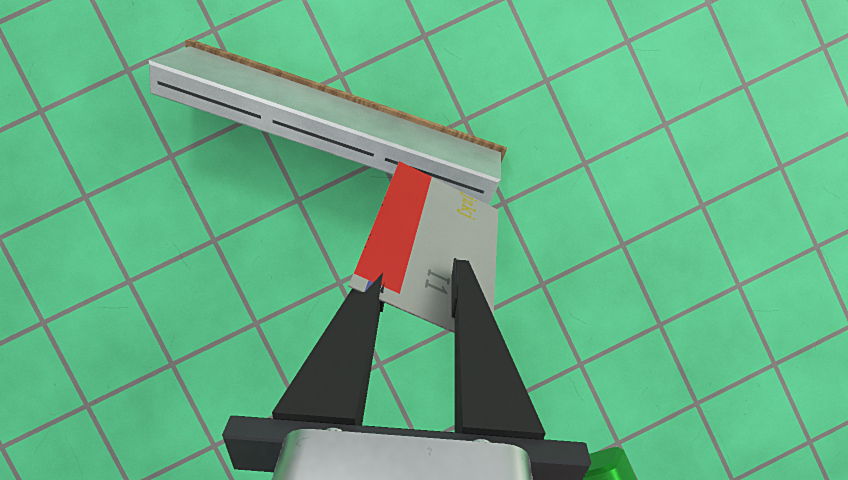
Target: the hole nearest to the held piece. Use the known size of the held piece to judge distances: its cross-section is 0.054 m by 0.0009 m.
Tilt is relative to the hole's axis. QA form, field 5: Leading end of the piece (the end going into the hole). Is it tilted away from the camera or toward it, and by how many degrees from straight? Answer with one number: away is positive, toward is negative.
-5°
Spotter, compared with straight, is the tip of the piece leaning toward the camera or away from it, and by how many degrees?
Toward the camera, 5°
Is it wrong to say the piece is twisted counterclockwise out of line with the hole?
Yes
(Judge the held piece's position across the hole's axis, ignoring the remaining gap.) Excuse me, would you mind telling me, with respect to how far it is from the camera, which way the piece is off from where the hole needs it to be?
Too near the camera
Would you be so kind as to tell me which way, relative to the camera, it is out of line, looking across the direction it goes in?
Toward the camera
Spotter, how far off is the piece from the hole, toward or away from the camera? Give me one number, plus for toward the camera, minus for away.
+6 mm
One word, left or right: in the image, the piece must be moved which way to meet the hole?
left
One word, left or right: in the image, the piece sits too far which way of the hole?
right
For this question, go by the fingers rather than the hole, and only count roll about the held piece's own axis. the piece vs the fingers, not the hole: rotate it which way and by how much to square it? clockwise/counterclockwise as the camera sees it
counterclockwise, 22°
